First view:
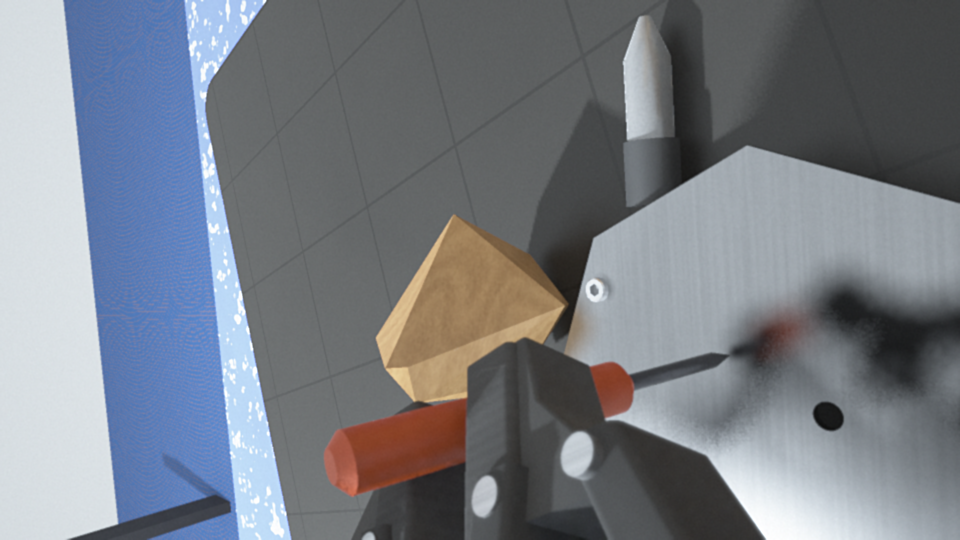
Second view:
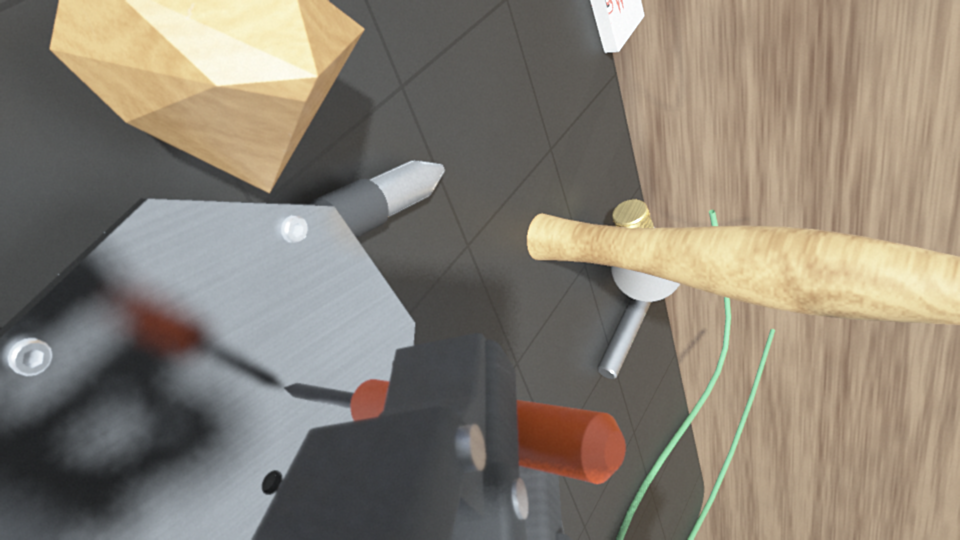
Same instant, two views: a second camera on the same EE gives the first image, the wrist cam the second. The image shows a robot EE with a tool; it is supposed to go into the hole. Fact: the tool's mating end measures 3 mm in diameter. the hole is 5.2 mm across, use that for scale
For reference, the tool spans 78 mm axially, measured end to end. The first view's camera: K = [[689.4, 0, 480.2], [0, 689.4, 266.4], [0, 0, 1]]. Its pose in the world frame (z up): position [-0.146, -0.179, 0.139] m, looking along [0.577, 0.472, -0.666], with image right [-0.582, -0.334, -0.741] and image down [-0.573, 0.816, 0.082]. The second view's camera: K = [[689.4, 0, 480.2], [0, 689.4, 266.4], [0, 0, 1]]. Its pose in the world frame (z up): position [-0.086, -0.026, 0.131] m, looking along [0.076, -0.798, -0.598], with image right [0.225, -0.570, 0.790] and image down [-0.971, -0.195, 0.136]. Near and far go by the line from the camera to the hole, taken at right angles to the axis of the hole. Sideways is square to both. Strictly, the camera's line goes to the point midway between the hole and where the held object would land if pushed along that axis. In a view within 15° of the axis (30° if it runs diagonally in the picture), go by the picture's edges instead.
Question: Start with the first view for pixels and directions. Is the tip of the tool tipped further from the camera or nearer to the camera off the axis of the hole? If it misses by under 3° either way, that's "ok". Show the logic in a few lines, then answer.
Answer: If it were straight, the tool would be seen about 31° from end-on
It's seen about 41° from end-on
Its rear end leans 41 - 31 = 10° further from the camera, so its tip points nearer to the camera
So: Nearer
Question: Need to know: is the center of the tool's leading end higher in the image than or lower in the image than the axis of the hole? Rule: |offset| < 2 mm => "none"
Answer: Higher
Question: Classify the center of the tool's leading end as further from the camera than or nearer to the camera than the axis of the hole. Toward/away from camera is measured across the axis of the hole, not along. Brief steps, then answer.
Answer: The first view: tip at (728, 355), hole at (828, 416)
The second view: tip at (284, 387), hole at (272, 482)
Let g be the gap along the axis, d the offset away from the first view's camera, and s the offset downward in the first view
s ≈ -16.2 mm
In the first view it looks 8.1 mm out along the axis: 0.44 g + 0.89 d + 0.12 s = 8.1
In the second view it looks -7.5 mm out along the axis: 0.69 g - 0.73 d - 0.04 s = -7.5
Solving: g = 0.1 mm, d = 11.2 mm
So: Further
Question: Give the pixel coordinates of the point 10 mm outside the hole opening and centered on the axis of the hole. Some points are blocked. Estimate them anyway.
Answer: (802, 430)
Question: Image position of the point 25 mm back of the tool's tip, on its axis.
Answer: (630, 382)
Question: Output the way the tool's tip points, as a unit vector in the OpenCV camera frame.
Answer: [0.85, -0.12, 0.51]
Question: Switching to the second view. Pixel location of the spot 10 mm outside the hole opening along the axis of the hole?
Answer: (303, 498)
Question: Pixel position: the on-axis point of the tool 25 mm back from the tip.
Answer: (358, 402)
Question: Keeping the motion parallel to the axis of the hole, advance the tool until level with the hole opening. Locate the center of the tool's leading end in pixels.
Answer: (284, 387)
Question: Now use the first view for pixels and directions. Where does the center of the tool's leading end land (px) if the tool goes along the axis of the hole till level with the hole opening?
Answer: (729, 355)
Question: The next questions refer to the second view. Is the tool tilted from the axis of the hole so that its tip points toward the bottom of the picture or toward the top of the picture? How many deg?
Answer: 5° down
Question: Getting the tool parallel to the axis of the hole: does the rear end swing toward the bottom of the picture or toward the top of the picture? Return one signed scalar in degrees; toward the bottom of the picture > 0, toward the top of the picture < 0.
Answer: 5
